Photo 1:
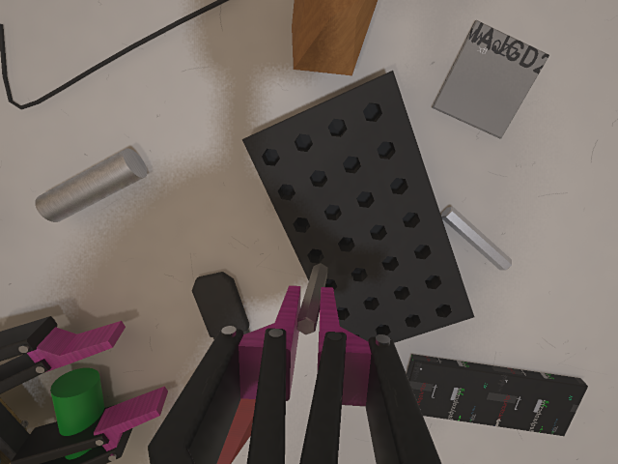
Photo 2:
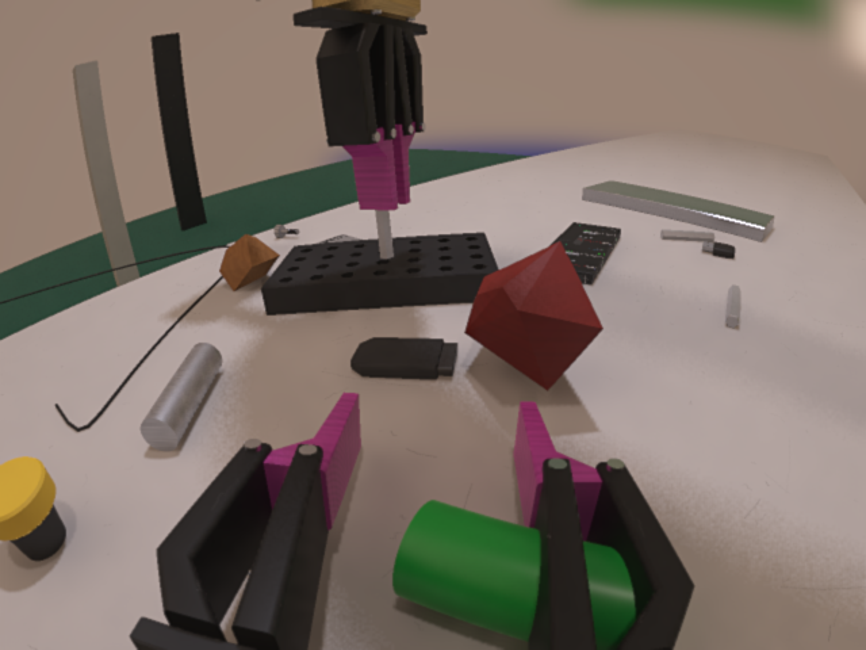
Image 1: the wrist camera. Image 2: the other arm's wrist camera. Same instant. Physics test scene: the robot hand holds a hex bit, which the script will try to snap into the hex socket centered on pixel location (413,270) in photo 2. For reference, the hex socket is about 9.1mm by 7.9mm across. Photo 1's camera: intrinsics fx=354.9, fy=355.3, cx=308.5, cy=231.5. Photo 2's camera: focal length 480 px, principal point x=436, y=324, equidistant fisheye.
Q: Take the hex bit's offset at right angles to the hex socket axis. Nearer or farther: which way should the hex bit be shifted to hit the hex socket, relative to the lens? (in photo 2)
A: Nearer
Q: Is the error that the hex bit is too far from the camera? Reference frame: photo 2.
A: Yes
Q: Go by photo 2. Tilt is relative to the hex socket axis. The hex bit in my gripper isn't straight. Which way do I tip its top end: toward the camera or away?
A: Away from the camera.
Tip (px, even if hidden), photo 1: x=320, y=270
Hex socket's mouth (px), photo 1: x=329, y=285
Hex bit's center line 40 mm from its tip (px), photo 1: x=308, y=315
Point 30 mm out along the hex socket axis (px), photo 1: x=329, y=315
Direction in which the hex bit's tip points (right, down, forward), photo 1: [0.15, -0.36, 0.92]
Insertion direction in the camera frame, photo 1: [0.05, -0.32, 0.95]
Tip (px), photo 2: x=387, y=256
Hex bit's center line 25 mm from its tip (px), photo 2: x=382, y=214
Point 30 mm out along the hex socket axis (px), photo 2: x=409, y=218
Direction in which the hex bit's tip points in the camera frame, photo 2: [0.05, 0.83, 0.56]
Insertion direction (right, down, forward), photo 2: [0.06, 0.88, 0.46]
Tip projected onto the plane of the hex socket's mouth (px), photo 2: x=388, y=271
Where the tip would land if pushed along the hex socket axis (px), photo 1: x=320, y=263
